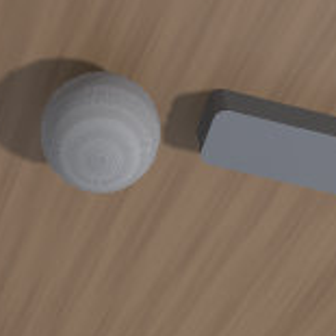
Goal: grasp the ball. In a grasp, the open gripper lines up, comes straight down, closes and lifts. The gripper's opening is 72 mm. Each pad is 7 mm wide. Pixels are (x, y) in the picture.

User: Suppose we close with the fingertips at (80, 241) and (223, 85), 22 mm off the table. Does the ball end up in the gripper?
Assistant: No.
